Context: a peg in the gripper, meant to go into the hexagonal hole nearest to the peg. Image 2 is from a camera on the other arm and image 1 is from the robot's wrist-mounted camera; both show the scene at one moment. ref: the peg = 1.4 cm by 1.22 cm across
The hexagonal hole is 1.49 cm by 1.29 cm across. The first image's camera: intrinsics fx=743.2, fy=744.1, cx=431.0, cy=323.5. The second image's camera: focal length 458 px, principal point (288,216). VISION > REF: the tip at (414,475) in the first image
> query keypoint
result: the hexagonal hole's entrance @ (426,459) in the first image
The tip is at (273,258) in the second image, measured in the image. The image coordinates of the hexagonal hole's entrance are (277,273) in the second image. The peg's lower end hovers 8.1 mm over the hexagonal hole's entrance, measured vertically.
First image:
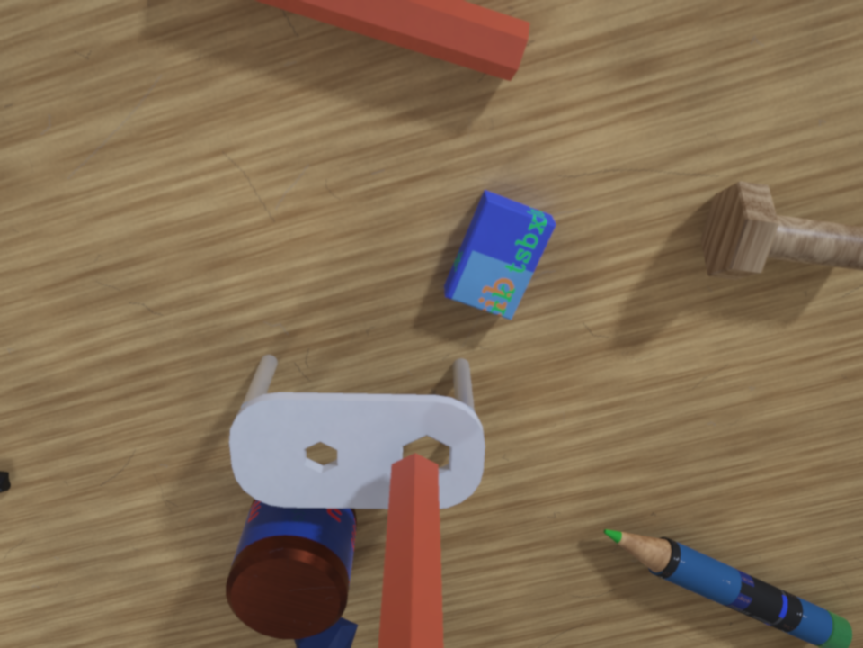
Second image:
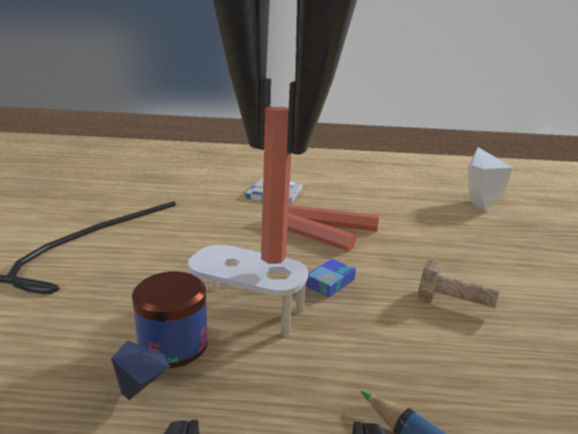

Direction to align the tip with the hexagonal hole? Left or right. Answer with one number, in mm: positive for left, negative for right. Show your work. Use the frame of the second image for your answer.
Tip at (273,258), hexagonal hole at (277,273)
Gap along the axis ≈ 8.1 mm
Pushed straight in, it lands at (272,271)
Its miss has a component of 4.6 px left
Scale that way ≈ 1.79 px/mm
Offset = 4.6 / 1.79 = 2.6 mm
Answer: -2.6
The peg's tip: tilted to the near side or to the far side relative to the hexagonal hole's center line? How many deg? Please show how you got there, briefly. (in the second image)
If it were straight, the peg would be seen about 61° from end-on
It's seen about 63° from end-on
Its rear end leans 63 - 61 = 2° to the far side, so its tip points to the near side
Answer: 2 degrees to the near side
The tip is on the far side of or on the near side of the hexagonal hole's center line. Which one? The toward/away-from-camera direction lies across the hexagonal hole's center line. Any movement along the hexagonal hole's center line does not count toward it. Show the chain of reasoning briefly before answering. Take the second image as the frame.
The second image: tip at (273,258), hexagonal hole at (277,273)
The first image: tip at (414,475), hexagonal hole at (426,459)
Let g be the gap along the axis, d the offset away from the second image's camera, and s the offset to the right in the second image
s ≈ -2.6 mm
In the second image it looks 7.8 mm out along the axis: 0.86 g + 0.51 d = 7.8
In the first image it looks 4.2 mm out along the axis: 0.58 g - 0.77 d - 0.27 s = 4.2
Solving: g = 8.1 mm, d = 1.6 mm
Answer: far side
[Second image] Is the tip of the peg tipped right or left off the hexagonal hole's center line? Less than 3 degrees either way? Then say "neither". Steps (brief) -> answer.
Tip at (273,258)
50 mm back along its center line: (277,171)
If it were straight, that would be at (276,172)
The difference has a component of 1.0 px right
At about 1.96 px/mm, that's 1.0 / 1.96 = 0.5 mm
Its rear end leans asin(0.5 / 50) = 1° that way, so its tip points left
Answer: neither
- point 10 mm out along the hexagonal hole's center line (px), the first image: (426,482)
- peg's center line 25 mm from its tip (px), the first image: (413,539)
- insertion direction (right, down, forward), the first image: [-0.01, -0.43, 0.90]
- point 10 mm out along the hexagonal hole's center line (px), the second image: (278,257)
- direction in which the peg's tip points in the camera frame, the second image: [-0.05, 0.93, 0.37]
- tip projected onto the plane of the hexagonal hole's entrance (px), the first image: (415,457)
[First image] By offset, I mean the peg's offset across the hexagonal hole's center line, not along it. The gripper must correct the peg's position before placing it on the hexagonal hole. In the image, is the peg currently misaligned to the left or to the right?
To the left
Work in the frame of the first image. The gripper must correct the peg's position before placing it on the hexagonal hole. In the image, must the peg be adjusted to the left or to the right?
To the right
